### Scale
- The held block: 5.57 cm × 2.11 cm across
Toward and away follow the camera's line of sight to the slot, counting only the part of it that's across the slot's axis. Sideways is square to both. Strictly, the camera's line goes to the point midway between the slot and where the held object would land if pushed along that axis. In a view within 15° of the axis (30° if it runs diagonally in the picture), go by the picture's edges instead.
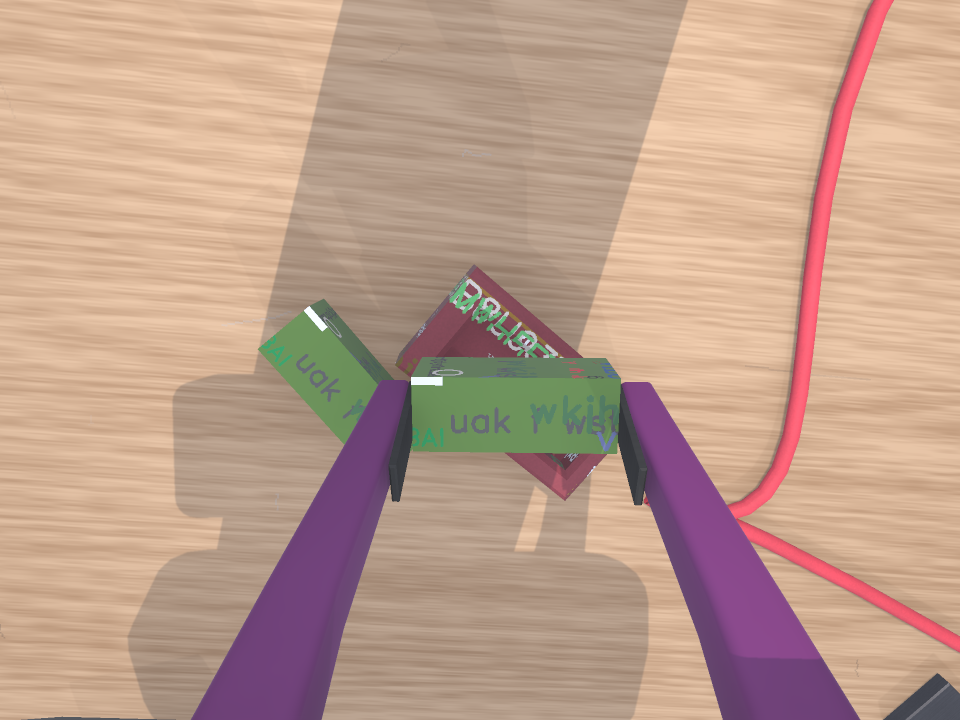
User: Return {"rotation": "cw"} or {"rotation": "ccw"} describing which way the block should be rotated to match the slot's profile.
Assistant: {"rotation": "cw"}
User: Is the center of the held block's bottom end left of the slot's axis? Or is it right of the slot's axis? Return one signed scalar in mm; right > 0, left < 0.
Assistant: -2.5
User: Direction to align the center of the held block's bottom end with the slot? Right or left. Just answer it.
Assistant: Right
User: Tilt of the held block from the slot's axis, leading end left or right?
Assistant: Right
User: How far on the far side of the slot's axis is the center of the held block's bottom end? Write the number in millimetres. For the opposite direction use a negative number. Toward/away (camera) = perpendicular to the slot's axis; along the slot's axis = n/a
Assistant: -5.8
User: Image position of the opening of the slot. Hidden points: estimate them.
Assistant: (524, 395)
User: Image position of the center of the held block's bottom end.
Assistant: (513, 391)
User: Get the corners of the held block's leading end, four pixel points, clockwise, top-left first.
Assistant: (422, 356), (606, 358), (603, 424), (423, 422)
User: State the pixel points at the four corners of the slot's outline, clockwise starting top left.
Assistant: (480, 313), (610, 423), (566, 472), (435, 366)
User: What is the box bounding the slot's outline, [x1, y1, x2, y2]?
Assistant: [435, 313, 610, 472]
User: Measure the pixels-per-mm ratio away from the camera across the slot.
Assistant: 3.0
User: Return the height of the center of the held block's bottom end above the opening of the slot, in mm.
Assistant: 10.5
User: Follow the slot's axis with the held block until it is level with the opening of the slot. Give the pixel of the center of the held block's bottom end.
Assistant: (509, 383)
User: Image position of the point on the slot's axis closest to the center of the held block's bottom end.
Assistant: (528, 403)
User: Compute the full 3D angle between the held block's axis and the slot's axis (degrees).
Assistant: 6
